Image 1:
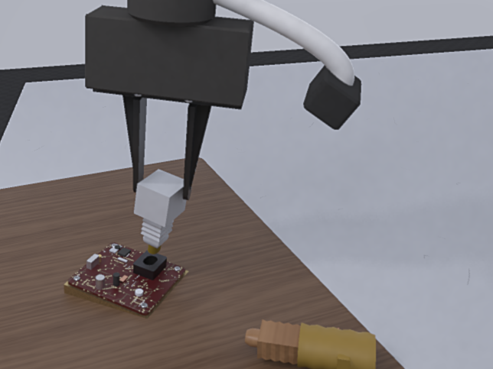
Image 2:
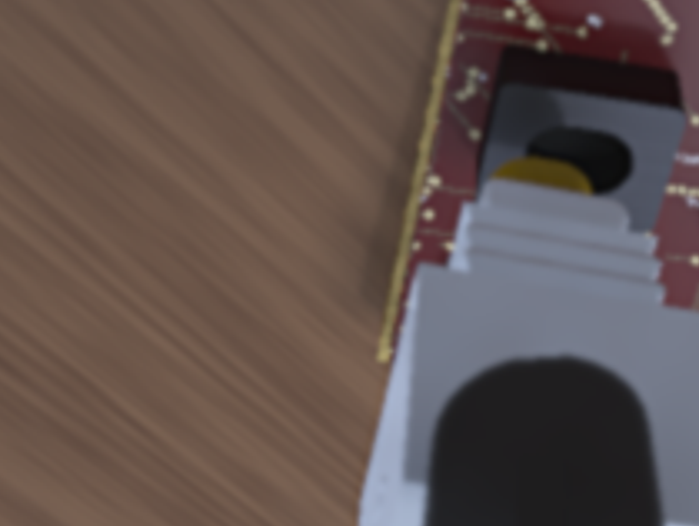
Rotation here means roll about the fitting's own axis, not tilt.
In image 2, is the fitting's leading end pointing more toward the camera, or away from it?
Away

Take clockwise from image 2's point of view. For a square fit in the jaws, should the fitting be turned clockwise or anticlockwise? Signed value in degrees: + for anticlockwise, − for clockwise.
18.2
